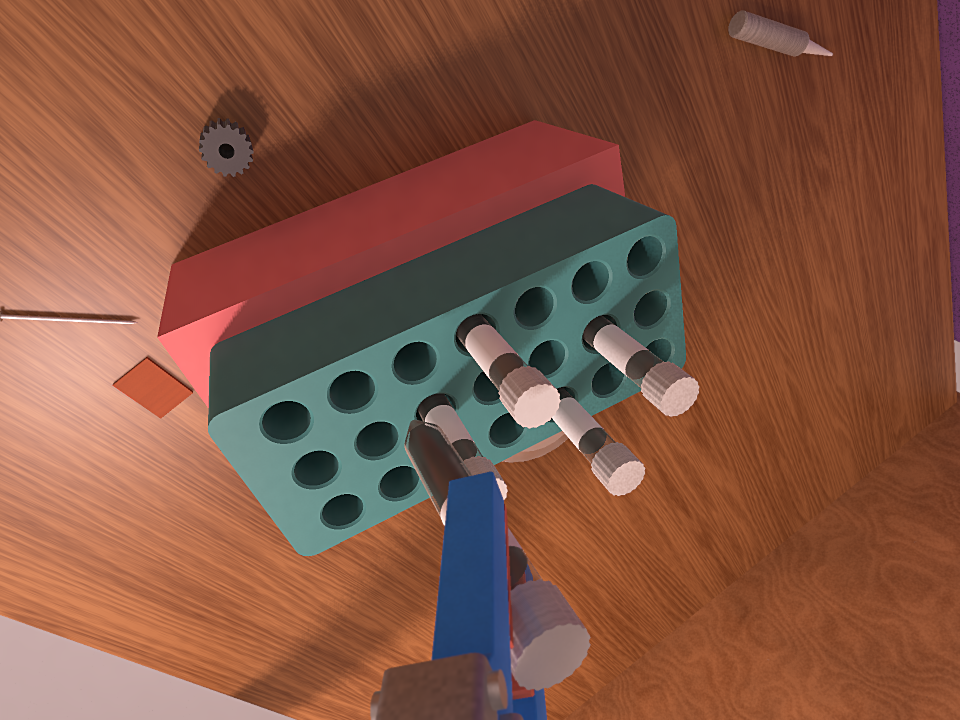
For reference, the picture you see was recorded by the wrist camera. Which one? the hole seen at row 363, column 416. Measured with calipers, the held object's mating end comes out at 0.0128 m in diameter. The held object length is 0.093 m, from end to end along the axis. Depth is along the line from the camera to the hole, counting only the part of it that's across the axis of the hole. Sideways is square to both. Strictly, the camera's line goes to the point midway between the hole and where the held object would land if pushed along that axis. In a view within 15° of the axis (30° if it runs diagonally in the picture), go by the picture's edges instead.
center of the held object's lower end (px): x=414, y=424
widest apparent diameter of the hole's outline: 45 px
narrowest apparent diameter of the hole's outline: 37 px
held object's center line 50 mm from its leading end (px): x=470, y=518
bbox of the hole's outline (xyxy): [394, 343, 437, 382]
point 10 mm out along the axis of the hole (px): x=423, y=376
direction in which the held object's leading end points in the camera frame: [-0.38, -0.38, 0.84]
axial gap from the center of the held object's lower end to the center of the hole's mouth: 33.8 mm
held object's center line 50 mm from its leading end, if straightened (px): x=468, y=533
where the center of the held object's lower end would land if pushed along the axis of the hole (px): x=389, y=373

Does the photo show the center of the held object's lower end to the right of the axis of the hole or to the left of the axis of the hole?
left

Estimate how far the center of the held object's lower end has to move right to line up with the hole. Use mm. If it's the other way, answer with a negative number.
10.5

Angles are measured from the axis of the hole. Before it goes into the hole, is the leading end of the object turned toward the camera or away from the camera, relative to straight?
away

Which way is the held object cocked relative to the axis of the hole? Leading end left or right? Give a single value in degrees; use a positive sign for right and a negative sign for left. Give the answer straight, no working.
-3

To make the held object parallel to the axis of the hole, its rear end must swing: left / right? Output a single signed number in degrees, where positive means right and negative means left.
-3
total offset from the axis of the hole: 10.6 mm
